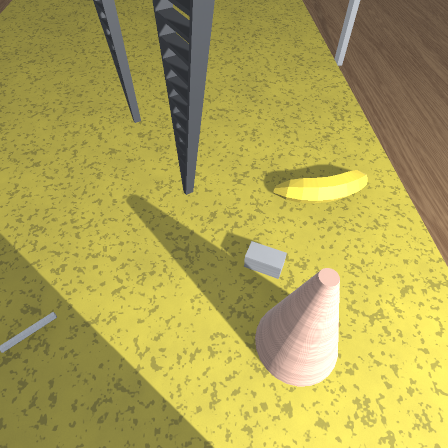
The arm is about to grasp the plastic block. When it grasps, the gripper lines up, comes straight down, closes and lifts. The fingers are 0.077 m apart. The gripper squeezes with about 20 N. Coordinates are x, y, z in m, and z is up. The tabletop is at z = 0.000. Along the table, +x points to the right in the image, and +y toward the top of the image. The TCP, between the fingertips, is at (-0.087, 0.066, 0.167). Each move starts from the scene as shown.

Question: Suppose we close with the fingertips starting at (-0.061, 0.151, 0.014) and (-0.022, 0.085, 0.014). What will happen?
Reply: A finger hits the plastic block on the way in.

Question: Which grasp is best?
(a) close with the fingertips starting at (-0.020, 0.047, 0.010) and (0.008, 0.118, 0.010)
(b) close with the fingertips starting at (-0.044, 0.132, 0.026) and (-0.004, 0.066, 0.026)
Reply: (a)

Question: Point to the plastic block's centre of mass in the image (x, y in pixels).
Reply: (265, 260)

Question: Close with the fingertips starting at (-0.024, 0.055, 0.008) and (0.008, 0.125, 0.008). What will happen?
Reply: It's held firmly, and lifts cleanly.

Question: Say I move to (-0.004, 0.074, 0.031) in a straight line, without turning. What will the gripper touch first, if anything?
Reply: Nothing

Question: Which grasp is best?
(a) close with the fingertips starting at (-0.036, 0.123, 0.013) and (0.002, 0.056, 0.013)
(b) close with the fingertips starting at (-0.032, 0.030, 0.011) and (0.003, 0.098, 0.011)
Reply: (b)

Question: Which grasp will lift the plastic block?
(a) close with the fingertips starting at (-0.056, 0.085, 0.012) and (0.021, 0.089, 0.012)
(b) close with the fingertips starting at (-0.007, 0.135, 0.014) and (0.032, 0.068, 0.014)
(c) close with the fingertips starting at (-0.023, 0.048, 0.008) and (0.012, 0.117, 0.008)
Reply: (c)

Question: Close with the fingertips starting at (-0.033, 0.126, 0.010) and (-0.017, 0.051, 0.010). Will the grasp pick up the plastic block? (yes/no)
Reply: no

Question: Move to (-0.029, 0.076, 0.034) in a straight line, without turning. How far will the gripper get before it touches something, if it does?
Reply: All the way

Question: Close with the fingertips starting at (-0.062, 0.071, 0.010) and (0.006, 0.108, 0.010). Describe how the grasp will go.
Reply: It slips out as the fingers close.

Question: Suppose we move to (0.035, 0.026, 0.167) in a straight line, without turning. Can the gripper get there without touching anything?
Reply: Yes

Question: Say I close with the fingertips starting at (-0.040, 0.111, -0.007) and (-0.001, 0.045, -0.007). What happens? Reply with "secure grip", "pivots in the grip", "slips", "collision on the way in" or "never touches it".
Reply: collision on the way in
